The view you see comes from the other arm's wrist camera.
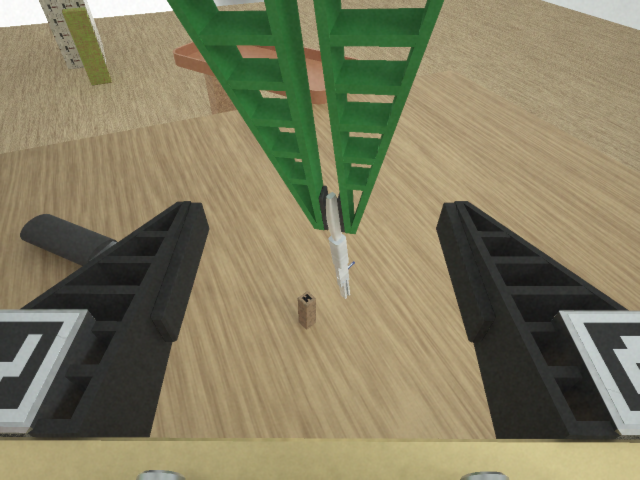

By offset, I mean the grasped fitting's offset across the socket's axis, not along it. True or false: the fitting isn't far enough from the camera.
False

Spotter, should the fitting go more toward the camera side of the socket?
Yes

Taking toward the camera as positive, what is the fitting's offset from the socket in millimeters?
-3 mm

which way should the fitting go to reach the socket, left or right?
left

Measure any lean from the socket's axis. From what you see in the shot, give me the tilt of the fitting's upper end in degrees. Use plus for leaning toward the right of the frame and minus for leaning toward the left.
-8°

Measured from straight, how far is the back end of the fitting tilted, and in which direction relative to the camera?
9°, toward the camera

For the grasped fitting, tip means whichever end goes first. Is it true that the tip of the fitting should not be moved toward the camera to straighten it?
No
